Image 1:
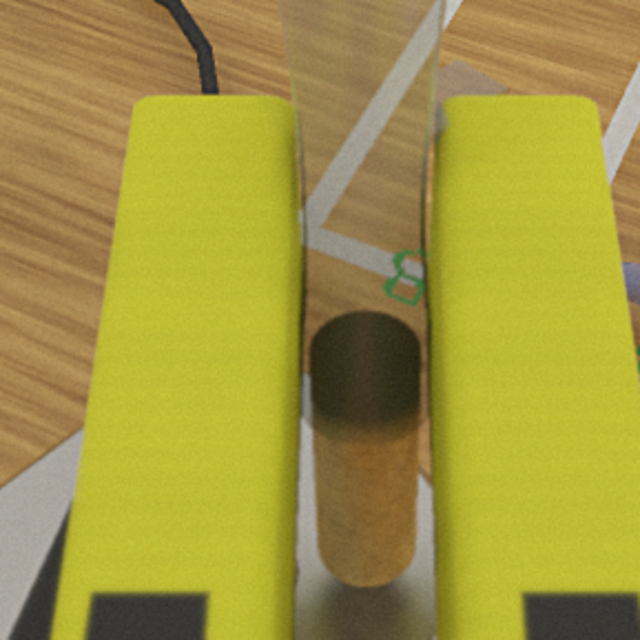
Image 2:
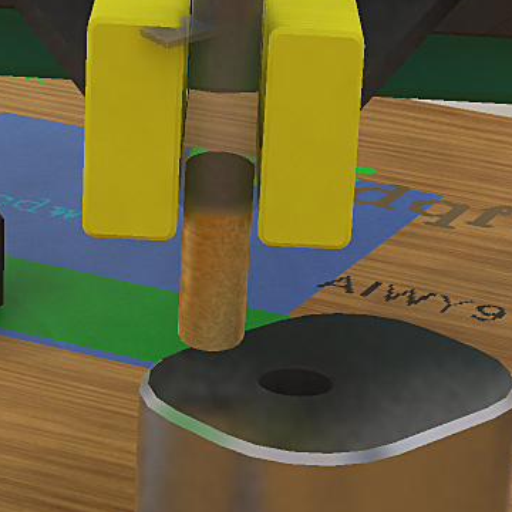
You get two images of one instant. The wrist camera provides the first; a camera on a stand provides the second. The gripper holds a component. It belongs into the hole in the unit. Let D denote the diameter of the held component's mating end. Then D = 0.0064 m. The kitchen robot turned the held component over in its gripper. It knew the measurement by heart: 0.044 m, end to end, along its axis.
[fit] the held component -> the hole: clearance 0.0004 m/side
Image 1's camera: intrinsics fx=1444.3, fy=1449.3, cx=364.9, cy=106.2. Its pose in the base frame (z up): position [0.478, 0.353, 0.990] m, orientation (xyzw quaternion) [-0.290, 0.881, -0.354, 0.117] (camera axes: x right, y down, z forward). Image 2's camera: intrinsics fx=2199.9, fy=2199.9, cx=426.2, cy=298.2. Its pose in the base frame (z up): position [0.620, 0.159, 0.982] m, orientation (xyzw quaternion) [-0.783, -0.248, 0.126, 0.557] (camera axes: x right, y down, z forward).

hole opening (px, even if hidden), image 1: (239, 573)
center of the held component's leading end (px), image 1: (366, 545)
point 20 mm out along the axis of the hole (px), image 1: (216, 408)
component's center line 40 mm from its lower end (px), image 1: (362, 25)
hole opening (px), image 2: (296, 380)
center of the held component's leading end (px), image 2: (210, 335)
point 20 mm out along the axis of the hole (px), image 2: (308, 183)
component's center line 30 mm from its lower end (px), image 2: (227, 44)
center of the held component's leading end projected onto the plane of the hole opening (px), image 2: (208, 375)
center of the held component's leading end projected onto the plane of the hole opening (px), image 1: (366, 576)
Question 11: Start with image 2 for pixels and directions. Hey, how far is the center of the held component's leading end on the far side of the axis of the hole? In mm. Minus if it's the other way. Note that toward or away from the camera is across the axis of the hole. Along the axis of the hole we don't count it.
0.0
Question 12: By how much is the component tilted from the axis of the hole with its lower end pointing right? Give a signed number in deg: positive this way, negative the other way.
-1
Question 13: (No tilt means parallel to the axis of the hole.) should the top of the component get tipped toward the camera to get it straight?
no
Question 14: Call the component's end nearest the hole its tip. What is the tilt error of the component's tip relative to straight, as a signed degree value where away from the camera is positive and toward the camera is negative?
+8°
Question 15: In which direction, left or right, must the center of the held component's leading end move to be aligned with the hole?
right
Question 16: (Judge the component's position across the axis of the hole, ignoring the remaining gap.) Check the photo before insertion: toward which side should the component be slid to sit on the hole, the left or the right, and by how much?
The right, 8.4 mm
